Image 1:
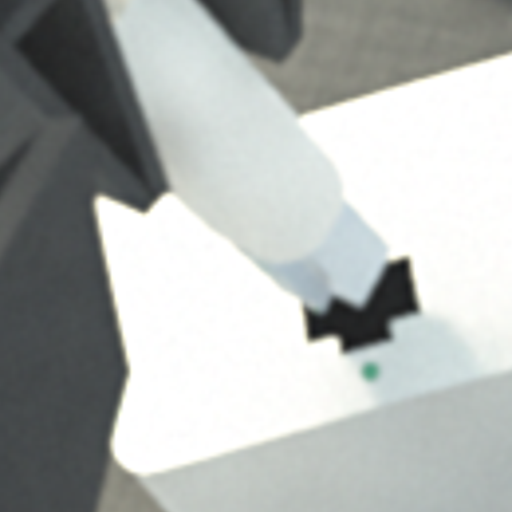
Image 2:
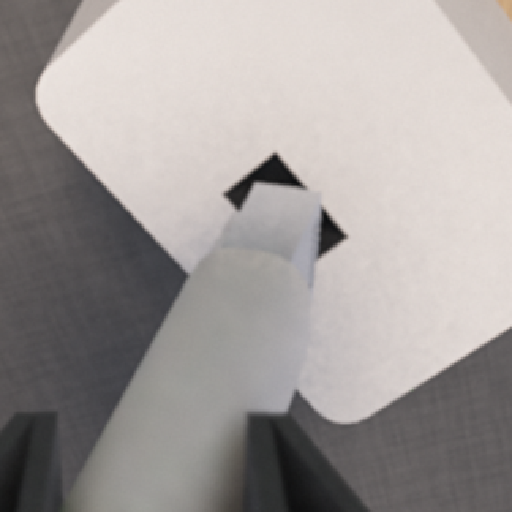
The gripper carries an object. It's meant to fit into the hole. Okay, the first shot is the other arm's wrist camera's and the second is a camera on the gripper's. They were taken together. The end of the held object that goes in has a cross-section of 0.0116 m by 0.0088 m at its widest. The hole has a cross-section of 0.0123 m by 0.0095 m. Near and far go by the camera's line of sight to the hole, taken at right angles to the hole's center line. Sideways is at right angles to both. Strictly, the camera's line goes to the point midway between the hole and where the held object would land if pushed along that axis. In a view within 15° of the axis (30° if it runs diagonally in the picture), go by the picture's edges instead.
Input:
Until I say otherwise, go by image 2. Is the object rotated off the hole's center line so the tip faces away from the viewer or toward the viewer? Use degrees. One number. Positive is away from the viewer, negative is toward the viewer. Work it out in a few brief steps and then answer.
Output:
Tip at (285, 239)
30 mm back along its center line: (206, 409)
If it were straight, that would be at (267, 404)
The difference has a component of 14.2 px away from the viewer
At about 10.05 px/mm, that's 14.2 / 10.05 = 1.4 mm
Its rear end leans asin(1.4 / 30) = 3° that way, so its tip points toward the viewer
Final answer: -3
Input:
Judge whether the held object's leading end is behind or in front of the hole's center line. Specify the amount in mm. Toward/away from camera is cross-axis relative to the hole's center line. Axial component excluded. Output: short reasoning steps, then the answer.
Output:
Image 2: tip at (285, 239), hole at (285, 215)
Image 1: tip at (330, 255), hole at (358, 299)
Let g be the gap along the axis, d the offset away from image 2's camera, and s the offset to the right in image 2
s ≈ 0.3 mm
In image 2 it looks 2.4 mm out along the axis: 0.43 g + 0.9 d = 2.4
In image 1 it looks 5.1 mm out along the axis: 0.57 g - 0.73 d + 0.38 s = 5.1
Solving: g = 7.5 mm, d = -0.9 mm
Final answer: 0.9 mm in front
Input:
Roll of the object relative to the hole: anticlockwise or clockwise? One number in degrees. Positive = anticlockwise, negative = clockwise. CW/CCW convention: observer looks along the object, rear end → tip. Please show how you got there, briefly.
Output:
Across its tip, its midline runs from (243, 234) to (328, 245)
Matched to the hole, that would run from (253, 261) to (319, 217)
So it's rolled about 43° clockwise
Final answer: -43
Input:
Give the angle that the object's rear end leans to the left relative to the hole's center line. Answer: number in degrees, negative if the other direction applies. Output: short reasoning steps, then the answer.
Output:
Tip at (285, 239)
30 mm back along its center line: (206, 409)
If it were straight, that would be at (267, 404)
The difference has a component of 60.4 px to the left
At about 12.0 px/mm, that's 60.4 / 12.0 = 5.0 mm
Its rear end leans asin(5.0 / 30) = 10° that way, so its tip points to the right
Final answer: 10
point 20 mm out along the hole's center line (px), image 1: (296, 192)
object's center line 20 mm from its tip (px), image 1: (251, 176)
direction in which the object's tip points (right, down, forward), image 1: [0.19, 0.32, 0.93]
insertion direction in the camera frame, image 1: [0.14, 0.48, 0.87]
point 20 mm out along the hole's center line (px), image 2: (275, 309)
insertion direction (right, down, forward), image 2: [0.13, -0.64, 0.76]
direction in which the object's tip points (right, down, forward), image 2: [0.29, -0.64, 0.71]
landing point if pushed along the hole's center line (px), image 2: (289, 207)
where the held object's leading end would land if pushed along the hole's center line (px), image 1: (352, 293)
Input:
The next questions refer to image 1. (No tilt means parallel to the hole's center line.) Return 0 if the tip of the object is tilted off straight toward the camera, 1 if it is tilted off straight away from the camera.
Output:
1
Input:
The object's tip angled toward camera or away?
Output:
away
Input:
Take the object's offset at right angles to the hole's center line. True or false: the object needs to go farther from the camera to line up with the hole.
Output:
False
